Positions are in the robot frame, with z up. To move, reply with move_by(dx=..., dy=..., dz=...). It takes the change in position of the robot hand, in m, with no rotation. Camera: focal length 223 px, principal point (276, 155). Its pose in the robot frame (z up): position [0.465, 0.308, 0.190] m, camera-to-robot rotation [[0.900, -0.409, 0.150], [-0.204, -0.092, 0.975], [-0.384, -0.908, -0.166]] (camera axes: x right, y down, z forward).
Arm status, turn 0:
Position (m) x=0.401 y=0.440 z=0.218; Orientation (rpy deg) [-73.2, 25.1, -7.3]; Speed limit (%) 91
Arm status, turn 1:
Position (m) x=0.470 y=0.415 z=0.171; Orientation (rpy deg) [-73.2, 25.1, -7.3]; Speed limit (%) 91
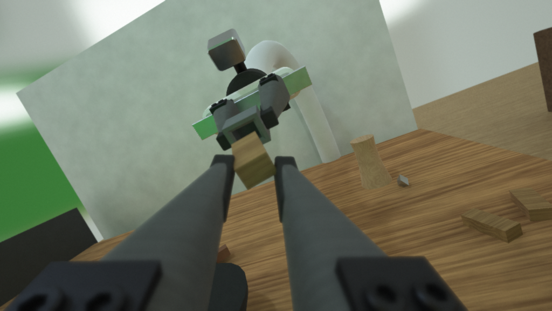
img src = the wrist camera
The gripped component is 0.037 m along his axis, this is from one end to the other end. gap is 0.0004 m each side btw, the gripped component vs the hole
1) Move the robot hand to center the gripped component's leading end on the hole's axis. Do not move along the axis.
move_by(dx=-0.002, dy=0.000, dz=0.000)
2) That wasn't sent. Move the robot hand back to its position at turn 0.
move_by(dx=-0.069, dy=0.025, dz=0.047)
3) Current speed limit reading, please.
91%
